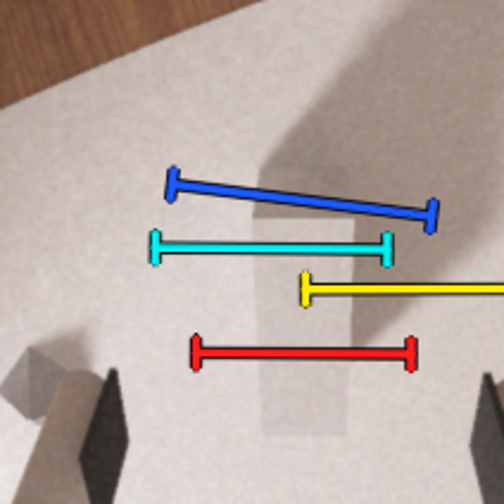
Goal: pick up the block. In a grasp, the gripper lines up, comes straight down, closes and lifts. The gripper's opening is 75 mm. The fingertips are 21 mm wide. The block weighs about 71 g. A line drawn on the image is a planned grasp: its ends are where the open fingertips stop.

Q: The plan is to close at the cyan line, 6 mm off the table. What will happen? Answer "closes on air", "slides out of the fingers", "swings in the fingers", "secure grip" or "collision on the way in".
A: secure grip
